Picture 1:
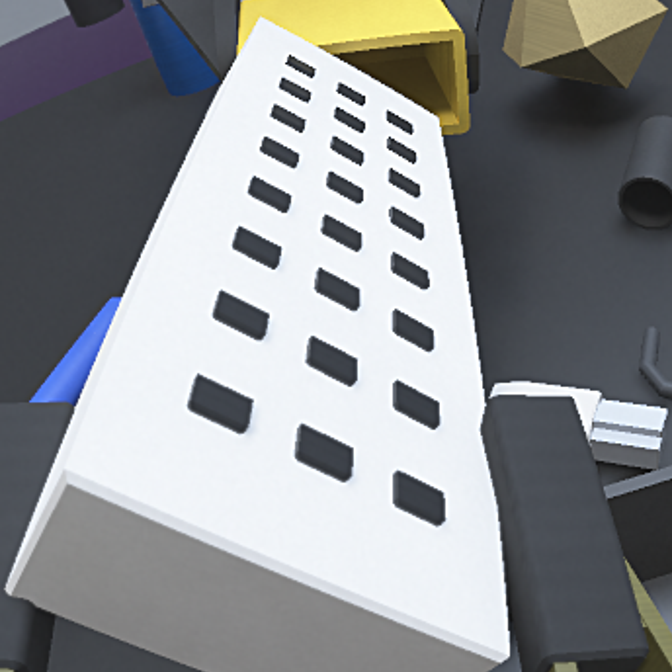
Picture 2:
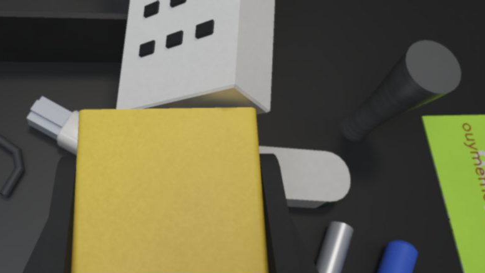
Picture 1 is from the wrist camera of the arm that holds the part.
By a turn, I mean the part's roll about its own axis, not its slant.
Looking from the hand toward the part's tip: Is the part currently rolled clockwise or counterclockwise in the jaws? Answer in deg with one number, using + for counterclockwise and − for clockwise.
-29.6
